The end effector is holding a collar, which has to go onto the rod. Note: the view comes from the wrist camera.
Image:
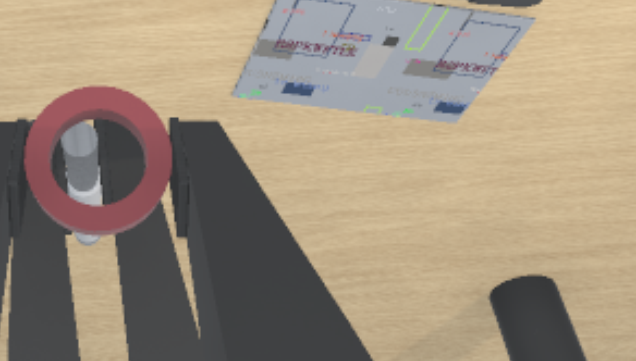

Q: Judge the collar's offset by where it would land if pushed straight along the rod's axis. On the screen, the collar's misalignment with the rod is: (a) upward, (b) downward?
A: (b) downward

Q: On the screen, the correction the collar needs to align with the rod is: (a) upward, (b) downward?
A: (a) upward

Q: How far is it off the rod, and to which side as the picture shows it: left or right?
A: 3.3 mm to the right
